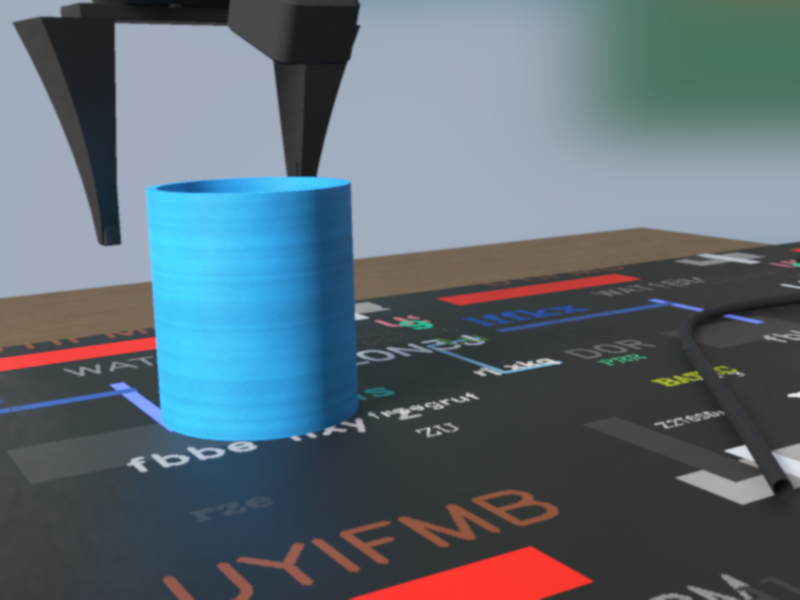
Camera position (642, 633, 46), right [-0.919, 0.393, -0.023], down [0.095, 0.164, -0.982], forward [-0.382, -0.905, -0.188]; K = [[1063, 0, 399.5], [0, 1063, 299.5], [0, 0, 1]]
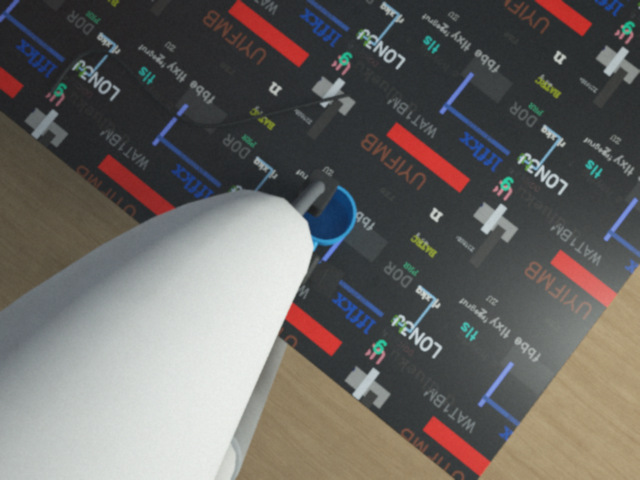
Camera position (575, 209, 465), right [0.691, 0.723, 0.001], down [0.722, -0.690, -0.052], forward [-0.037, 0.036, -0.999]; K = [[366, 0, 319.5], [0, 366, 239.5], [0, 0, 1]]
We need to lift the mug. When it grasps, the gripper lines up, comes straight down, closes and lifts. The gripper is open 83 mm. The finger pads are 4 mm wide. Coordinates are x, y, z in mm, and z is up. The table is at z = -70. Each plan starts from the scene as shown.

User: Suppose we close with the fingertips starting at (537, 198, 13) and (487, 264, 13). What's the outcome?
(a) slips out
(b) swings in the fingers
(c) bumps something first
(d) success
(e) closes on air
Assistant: a

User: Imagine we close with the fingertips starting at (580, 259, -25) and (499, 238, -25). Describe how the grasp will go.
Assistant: It's held firmly, and lifts cleanly.

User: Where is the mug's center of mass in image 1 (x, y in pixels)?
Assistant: (246, 313)
